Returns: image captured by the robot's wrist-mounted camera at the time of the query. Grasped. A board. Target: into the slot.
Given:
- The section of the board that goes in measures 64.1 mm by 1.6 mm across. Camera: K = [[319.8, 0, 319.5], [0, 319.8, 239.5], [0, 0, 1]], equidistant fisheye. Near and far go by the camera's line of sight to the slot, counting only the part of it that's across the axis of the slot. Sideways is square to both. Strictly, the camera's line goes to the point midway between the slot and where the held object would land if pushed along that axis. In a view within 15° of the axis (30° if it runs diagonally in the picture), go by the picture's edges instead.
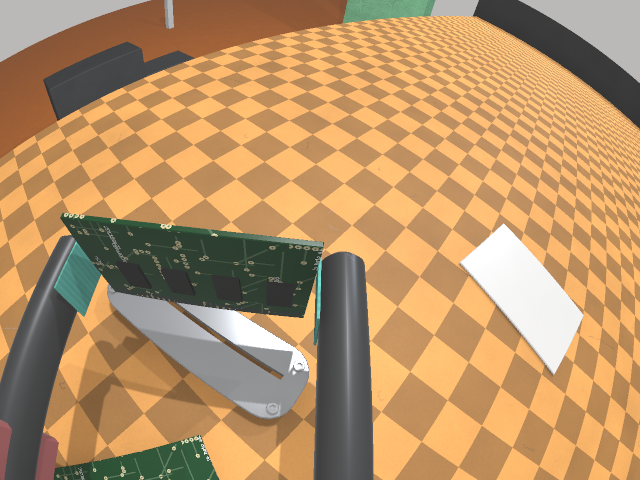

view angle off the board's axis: 26°
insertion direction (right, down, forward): [-0.15, 0.58, 0.80]
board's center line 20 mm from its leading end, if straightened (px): (191, 273)
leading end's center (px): (203, 304)
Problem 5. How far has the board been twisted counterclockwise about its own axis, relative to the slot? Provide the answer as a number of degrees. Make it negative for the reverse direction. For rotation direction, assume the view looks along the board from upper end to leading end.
27
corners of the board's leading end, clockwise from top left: (119, 288), (300, 313), (299, 318), (118, 292)
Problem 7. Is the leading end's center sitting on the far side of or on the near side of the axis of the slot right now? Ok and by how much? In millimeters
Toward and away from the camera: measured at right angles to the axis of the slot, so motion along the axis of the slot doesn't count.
1.1 mm to the far side
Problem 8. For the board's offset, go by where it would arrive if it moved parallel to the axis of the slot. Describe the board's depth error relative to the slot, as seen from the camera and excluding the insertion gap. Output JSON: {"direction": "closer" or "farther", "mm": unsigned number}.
{"direction": "farther", "mm": 1.1}
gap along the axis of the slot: 16.8 mm
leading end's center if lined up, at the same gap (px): (198, 309)
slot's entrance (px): (206, 327)
